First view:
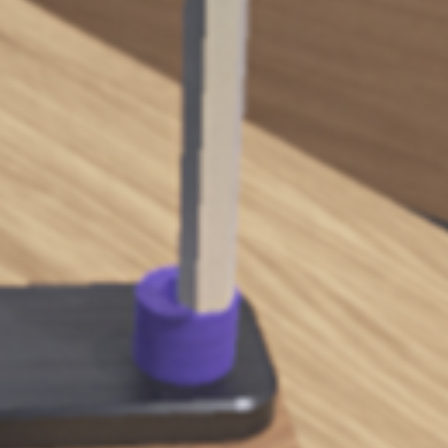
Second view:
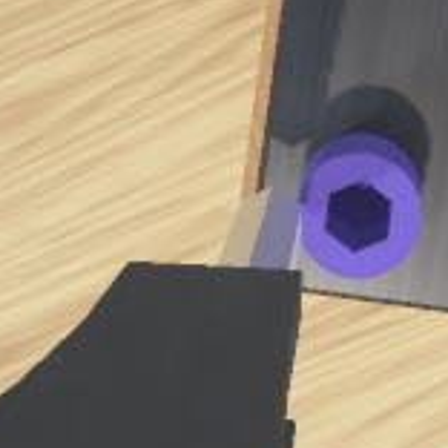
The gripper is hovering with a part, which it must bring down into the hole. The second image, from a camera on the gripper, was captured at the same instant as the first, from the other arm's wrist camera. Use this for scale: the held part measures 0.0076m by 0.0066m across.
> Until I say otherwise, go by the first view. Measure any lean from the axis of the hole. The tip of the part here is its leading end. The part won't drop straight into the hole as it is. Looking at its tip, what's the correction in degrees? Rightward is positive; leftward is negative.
-2°

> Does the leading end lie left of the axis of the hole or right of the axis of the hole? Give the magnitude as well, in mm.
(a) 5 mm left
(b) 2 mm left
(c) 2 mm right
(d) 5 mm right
c

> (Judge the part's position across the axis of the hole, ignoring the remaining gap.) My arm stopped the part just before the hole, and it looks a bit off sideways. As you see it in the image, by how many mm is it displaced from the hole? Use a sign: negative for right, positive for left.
-2 mm

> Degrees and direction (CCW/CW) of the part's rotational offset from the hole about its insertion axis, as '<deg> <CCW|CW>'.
5 CCW

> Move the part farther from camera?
Yes

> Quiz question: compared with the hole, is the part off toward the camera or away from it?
Toward it
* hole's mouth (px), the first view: (187, 291)
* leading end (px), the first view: (205, 300)
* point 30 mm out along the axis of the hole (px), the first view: (203, 83)
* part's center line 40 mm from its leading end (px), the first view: (215, 2)
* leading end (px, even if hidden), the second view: (270, 220)
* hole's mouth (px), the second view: (358, 216)
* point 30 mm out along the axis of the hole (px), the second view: (352, 303)
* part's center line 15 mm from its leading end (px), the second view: (261, 254)
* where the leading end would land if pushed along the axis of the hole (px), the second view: (273, 209)
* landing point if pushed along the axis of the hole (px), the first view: (203, 329)

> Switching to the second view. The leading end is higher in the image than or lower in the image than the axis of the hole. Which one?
higher

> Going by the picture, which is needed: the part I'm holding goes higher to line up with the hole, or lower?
lower
